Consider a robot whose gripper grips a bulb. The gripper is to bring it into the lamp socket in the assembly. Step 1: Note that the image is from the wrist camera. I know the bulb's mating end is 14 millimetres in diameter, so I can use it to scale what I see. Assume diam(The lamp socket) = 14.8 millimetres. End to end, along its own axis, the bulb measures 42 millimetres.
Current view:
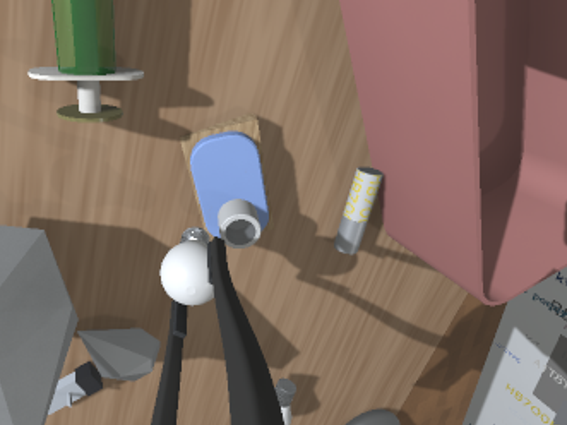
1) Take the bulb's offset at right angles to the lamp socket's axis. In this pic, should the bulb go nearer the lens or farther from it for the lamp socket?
Farther
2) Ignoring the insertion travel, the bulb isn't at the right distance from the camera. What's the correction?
Move it farther from the camera.
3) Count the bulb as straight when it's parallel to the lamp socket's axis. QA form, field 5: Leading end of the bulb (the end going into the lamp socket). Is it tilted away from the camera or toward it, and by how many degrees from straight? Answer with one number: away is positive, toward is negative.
9°
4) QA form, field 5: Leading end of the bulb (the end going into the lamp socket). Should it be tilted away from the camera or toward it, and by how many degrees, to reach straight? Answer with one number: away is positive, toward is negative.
-9°
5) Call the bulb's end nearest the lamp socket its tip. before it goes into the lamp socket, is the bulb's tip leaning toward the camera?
no
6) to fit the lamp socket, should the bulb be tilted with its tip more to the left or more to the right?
left
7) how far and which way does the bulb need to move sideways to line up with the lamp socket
21.3 mm right
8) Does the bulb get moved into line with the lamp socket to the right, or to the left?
right
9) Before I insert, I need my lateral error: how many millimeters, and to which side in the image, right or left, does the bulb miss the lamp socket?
21.3 mm, left
